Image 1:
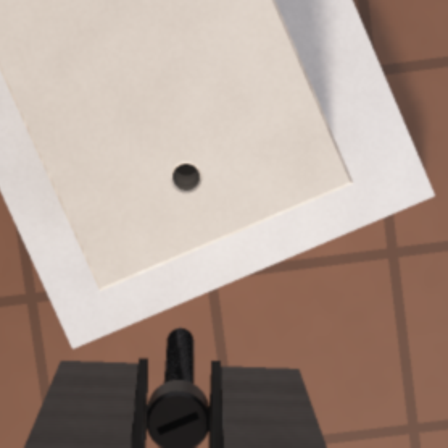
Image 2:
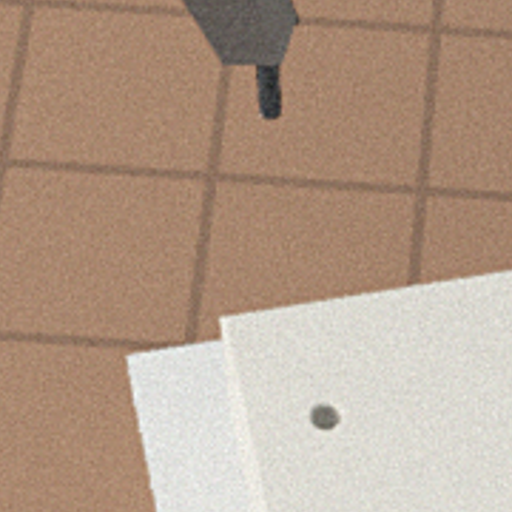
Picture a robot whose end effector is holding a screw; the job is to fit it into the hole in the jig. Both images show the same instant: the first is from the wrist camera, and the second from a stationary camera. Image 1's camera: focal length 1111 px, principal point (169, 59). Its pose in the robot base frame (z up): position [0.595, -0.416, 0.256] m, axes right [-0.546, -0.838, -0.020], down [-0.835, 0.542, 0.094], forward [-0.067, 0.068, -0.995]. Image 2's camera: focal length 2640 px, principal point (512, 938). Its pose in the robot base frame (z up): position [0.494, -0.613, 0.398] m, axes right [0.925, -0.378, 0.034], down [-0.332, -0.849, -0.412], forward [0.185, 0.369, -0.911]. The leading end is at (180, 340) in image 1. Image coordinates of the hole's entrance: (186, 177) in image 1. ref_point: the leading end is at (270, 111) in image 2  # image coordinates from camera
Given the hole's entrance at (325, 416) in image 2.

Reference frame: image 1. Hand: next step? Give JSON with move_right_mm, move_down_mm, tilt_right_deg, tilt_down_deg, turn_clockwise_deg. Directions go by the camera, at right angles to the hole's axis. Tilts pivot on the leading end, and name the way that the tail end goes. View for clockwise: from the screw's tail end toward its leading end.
{"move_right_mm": 0.3, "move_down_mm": -5.2, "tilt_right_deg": 0, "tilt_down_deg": 0, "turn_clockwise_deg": 0}

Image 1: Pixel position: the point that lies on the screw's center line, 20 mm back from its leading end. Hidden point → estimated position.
(178, 417)

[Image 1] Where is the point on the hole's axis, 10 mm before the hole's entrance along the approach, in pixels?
(185, 190)

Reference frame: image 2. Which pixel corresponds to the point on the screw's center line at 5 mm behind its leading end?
(268, 83)

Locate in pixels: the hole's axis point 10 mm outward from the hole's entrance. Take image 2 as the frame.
(323, 374)

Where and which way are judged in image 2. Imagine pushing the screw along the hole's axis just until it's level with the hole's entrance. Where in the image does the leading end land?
(291, 408)

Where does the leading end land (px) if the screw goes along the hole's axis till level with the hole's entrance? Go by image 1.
(184, 209)
